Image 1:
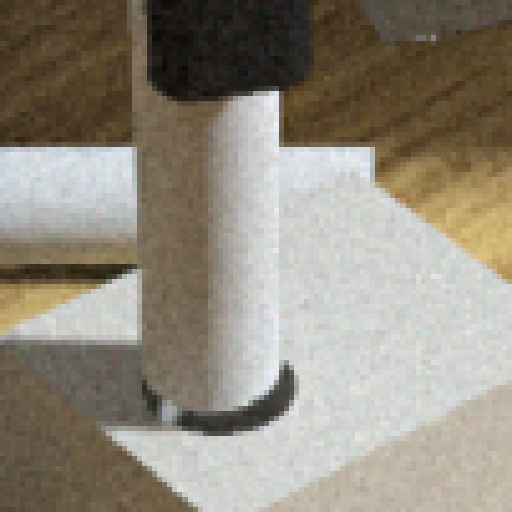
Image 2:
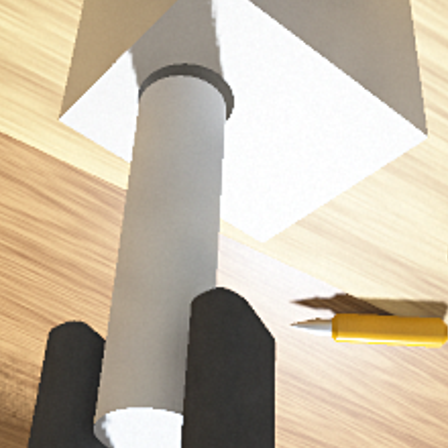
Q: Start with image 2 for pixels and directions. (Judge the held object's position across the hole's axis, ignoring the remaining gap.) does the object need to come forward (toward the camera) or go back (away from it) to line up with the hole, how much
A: back, 0.9 mm
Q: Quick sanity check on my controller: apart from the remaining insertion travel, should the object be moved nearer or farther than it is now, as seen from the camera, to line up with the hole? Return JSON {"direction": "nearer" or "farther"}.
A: {"direction": "farther"}
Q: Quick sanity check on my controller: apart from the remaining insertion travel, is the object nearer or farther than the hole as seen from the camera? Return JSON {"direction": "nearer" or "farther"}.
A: {"direction": "nearer"}
